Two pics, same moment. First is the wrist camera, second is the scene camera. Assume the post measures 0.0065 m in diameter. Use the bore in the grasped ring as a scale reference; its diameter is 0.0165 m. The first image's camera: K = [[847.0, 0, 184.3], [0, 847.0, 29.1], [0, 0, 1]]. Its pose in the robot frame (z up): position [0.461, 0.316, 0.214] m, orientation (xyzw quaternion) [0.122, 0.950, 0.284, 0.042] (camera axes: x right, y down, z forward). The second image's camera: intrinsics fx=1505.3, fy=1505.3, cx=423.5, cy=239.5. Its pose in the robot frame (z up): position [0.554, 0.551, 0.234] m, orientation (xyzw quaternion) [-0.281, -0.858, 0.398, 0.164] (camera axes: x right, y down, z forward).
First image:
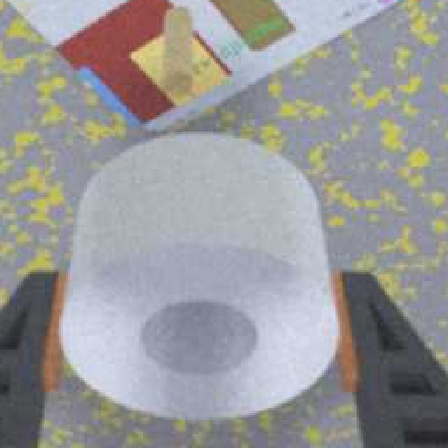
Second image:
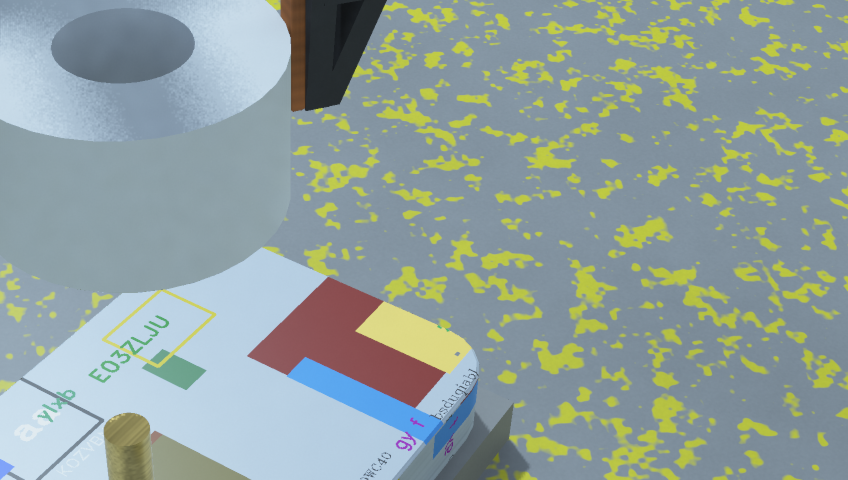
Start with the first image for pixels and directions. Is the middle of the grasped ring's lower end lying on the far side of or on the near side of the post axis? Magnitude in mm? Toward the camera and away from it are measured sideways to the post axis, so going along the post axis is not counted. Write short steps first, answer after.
The first image: leading end at [198, 224], post at [177, 84]
The second image: leading end at [135, 192], post at [126, 429]
Let g be the gap along the axis, d the offset away from the first image's camera, and s the offset to the right in the first image
s ≈ 4.2 mm
In the first image it looks 22.4 mm out along the axis: 0.6 g + 0.8 d - 0.02 s = 22.4
In the second image it looks 29.2 mm out along the axis: 0.7 g - 0.71 d + 0.12 s = 29.2
Solving: g = 39.5 mm, d = -1.5 mm
So: near side, 1.5 mm
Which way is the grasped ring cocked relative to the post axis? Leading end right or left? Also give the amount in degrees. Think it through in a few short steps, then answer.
Leading end at [198, 224]
20 mm back along its center line: [199, 328]
If it were straight, that would be at [199, 328]
The difference has a component of 0.1 px right
At about 7.06 px/mm, that's 0.1 / 7.06 = 0.0 mm
Its tail end leans asin(0.0 / 20) = 0° that way
So: 0°
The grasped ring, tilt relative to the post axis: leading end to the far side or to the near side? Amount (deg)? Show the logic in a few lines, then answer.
If it were straight, the grasped ring would be seen about 46° from end-on
It's seen about 46° from end-on
Its tail end leans 46 - 46 = 0°
So: 0°
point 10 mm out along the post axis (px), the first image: [176, 116]
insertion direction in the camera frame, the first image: [0.01, -0.55, 0.83]
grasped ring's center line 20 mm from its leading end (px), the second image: [124, 56]
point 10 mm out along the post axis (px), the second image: [121, 378]
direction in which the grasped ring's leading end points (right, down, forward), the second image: [-0.06, 0.78, 0.63]
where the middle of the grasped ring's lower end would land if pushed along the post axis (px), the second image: [152, 413]
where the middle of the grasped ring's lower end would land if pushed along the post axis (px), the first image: [197, 77]
